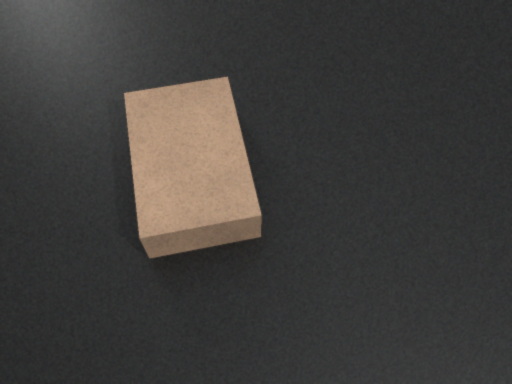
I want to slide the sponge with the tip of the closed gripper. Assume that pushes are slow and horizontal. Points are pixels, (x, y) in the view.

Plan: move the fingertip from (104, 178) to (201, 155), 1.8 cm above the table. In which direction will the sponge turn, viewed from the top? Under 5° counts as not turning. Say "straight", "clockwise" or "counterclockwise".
straight
